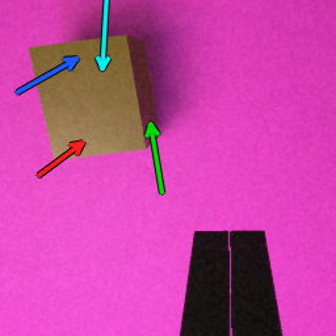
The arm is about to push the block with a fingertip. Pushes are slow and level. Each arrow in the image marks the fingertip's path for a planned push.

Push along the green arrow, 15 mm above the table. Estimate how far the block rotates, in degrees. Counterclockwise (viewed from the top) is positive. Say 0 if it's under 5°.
14
